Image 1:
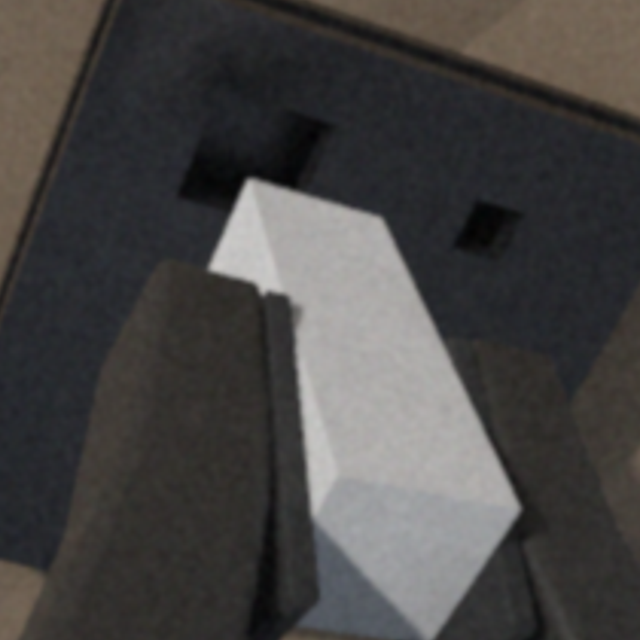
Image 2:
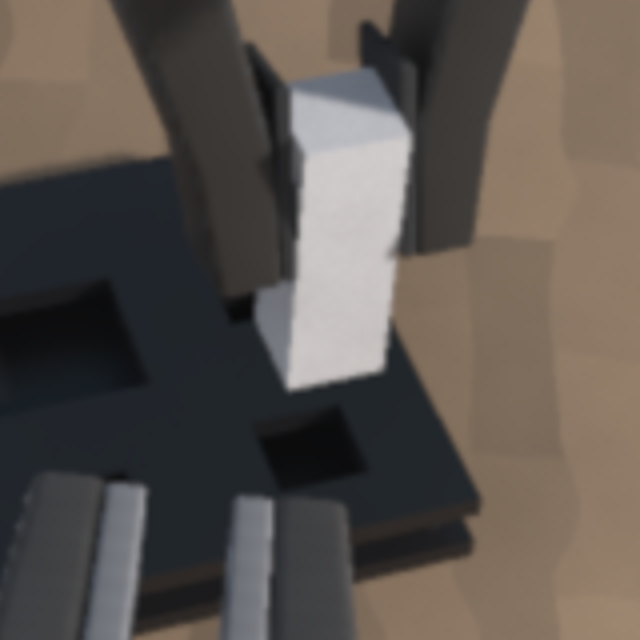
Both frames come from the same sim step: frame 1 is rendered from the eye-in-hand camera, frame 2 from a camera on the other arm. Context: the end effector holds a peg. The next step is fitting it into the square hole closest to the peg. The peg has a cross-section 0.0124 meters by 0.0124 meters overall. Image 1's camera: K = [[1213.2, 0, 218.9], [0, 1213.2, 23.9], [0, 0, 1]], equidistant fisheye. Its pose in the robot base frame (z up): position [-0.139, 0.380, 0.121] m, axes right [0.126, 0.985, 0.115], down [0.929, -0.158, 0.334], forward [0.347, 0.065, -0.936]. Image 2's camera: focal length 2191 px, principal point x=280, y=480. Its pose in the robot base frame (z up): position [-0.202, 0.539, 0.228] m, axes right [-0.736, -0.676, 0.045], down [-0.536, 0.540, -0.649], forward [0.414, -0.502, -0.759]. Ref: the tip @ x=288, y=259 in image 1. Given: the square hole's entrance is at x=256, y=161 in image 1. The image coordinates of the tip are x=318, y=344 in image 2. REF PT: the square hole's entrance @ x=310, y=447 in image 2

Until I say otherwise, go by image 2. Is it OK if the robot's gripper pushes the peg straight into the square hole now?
Yes. It's lined up and straight, so slide it straight in.

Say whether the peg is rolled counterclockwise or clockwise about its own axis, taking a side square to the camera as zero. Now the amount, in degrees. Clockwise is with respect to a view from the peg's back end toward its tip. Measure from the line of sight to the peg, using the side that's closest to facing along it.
counterclockwise, 23°
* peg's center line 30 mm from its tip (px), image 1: x=361, y=486
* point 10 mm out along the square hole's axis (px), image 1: x=271, y=208
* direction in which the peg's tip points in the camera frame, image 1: [-0.11, -0.33, 0.94]
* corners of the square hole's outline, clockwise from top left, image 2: x=249, y=423, x=339, y=403, x=371, y=472, x=280, y=493
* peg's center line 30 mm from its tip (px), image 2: x=335, y=162
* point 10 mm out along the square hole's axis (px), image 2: x=314, y=396
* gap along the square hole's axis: 19 mm
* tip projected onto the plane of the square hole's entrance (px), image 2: x=310, y=447
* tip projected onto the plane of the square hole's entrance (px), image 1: x=256, y=161

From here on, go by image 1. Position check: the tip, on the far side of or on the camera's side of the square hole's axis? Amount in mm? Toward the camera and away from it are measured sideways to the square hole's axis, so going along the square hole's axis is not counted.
0 mm
